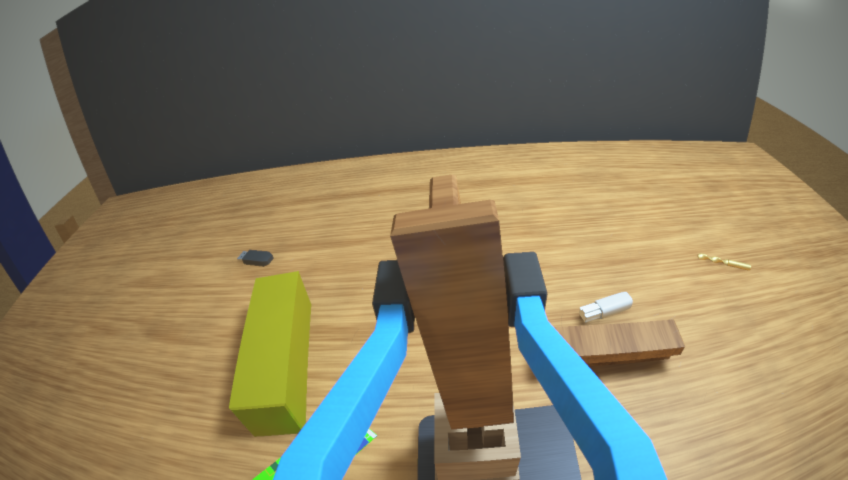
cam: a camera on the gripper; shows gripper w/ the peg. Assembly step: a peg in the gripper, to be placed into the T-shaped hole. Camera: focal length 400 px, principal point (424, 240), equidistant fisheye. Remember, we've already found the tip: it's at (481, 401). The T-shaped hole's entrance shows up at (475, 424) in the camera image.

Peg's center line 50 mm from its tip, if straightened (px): (482, 332)
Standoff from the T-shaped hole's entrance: 23.3 mm
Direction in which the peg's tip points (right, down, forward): [0.19, 0.80, 0.57]
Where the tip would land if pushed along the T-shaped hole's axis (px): (480, 424)
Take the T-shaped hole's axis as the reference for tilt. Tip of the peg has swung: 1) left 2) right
2
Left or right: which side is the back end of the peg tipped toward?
Left
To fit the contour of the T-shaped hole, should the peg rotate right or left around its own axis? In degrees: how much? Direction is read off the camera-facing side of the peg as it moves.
Right, 1°
